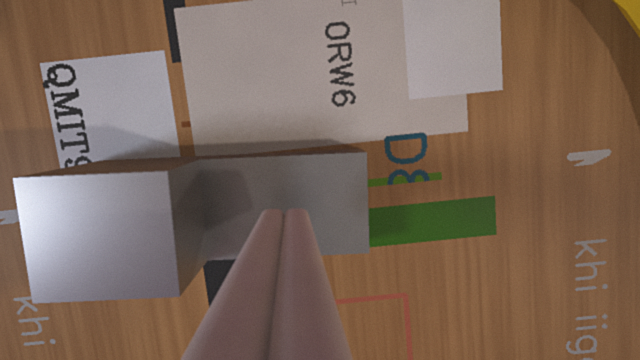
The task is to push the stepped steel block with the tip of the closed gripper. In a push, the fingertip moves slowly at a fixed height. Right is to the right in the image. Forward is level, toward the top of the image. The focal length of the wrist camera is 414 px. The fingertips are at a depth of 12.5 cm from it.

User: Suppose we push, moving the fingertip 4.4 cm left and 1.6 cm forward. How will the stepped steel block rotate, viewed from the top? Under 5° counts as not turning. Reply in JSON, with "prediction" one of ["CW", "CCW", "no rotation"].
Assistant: {"prediction": "CCW"}

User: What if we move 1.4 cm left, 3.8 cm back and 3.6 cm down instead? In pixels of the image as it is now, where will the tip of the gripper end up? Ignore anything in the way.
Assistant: (259, 293)

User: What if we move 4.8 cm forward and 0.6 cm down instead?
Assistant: (285, 66)

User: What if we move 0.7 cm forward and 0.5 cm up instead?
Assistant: (284, 208)
